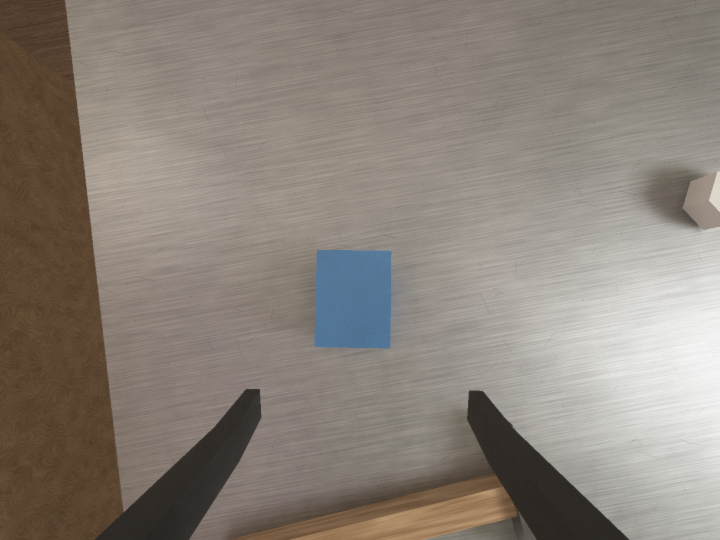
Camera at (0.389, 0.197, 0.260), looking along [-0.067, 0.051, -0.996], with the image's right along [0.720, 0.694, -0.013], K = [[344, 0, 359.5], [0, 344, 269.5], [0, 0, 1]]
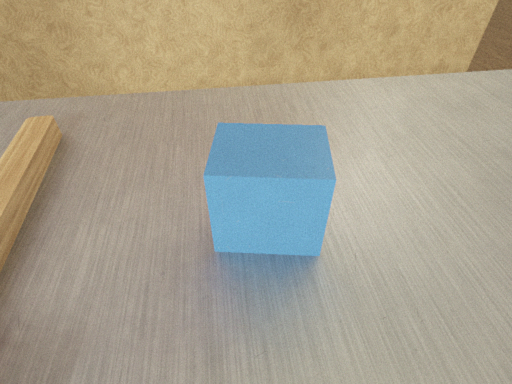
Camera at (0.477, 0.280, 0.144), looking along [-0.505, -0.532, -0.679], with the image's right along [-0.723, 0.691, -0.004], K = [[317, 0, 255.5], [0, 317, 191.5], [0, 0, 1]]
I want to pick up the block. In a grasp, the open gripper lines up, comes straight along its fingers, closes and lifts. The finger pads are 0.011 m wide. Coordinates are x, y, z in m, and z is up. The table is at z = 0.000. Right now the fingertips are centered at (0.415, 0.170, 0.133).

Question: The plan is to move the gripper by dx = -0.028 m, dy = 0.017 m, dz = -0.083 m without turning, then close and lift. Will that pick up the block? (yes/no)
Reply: yes

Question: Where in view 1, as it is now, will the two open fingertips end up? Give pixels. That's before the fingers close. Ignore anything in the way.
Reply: (288, 308) and (410, 309)

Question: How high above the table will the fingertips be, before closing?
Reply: 0.051 m
